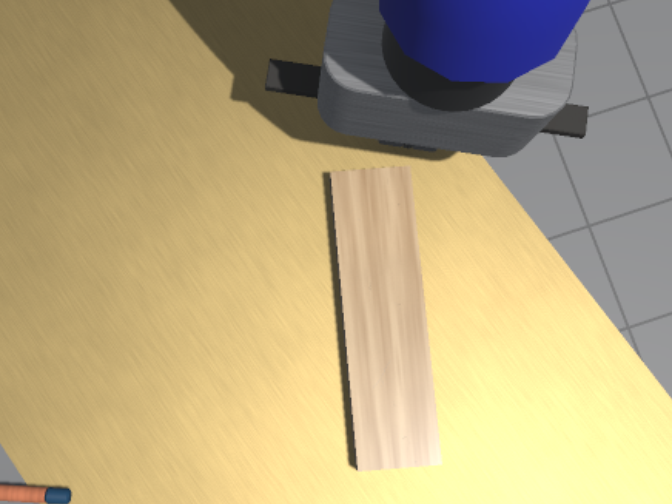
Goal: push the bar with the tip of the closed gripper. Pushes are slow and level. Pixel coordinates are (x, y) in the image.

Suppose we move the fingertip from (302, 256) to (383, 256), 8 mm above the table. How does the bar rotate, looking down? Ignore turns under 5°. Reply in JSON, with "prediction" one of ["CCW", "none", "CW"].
{"prediction": "CW"}
